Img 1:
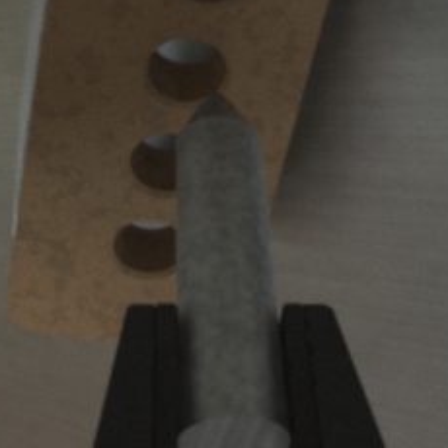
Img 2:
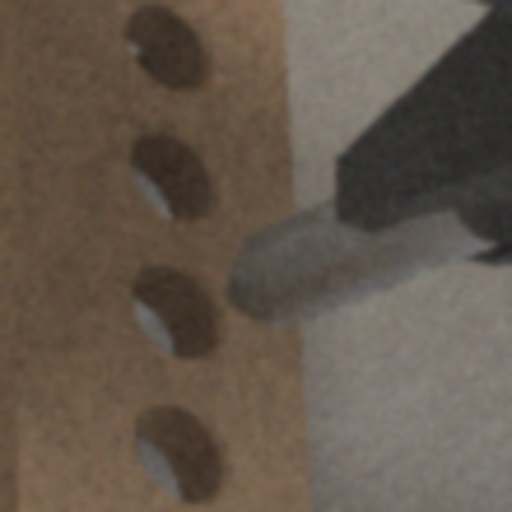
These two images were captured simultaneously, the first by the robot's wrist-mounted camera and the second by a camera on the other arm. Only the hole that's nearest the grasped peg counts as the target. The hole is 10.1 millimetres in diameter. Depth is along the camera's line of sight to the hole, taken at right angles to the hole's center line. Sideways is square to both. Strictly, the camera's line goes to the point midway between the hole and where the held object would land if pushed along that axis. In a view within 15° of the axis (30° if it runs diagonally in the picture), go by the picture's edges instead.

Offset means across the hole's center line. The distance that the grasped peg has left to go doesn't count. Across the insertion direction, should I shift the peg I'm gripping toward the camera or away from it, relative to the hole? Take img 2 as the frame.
I should shift it toward the camera.
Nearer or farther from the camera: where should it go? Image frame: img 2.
nearer
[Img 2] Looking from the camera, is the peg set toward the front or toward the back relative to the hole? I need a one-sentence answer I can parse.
It is set toward the back.
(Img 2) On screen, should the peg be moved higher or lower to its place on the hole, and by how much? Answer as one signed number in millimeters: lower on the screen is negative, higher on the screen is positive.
+2 mm
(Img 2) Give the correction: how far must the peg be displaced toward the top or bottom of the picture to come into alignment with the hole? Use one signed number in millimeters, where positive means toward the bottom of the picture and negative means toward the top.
-2 mm
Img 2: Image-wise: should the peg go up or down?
Up
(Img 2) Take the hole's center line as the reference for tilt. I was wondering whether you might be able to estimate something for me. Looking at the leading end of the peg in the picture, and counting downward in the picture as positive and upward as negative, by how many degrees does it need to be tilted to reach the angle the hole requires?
+9°
